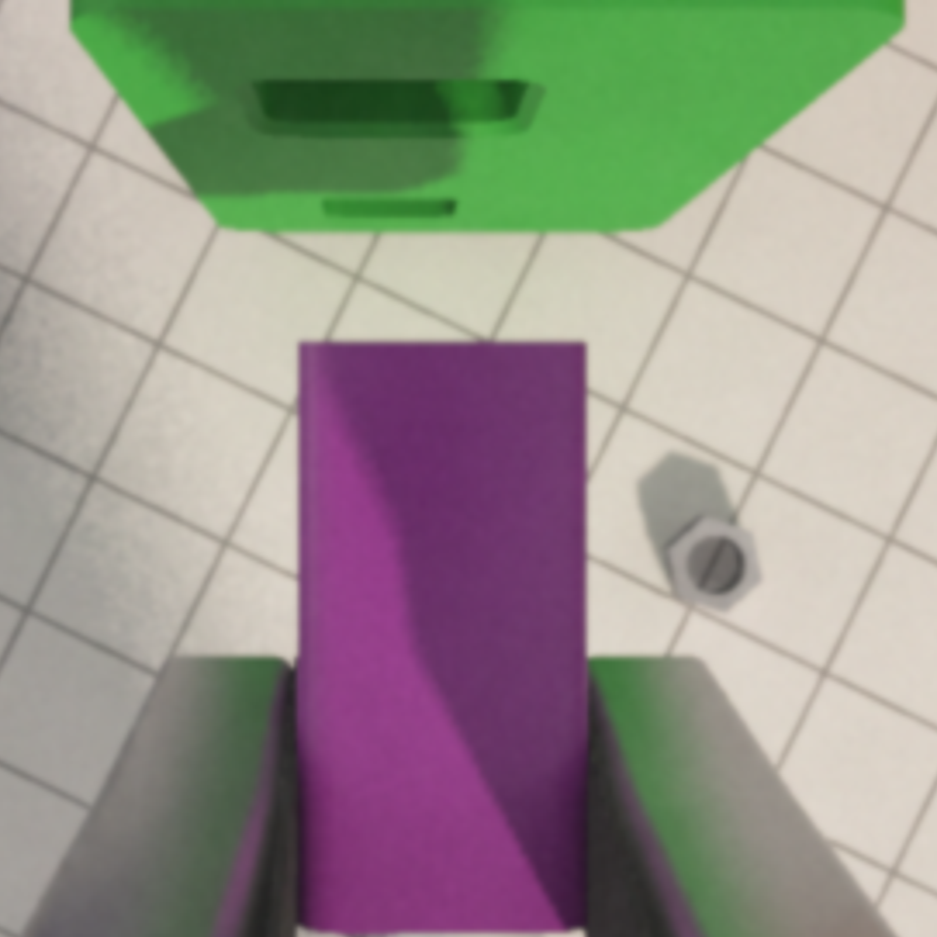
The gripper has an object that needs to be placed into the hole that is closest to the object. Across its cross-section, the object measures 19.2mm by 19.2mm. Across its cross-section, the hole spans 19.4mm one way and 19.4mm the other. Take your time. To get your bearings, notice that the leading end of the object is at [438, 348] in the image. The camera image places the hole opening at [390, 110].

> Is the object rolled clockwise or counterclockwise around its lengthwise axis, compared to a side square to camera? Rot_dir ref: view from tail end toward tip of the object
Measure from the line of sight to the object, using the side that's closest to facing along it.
Clockwise
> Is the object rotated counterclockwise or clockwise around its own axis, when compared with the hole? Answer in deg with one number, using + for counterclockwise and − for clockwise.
-1
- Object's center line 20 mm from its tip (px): [438, 634]
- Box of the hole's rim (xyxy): [246, 81, 535, 135]
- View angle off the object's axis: 87°
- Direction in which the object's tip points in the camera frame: [0.00, -1.00, 0.01]
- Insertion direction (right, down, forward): [0.00, -1.00, 0.01]
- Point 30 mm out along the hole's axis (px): [389, 523]
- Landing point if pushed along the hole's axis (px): [438, 98]
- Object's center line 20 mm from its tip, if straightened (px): [438, 634]
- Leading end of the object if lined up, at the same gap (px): [390, 352]
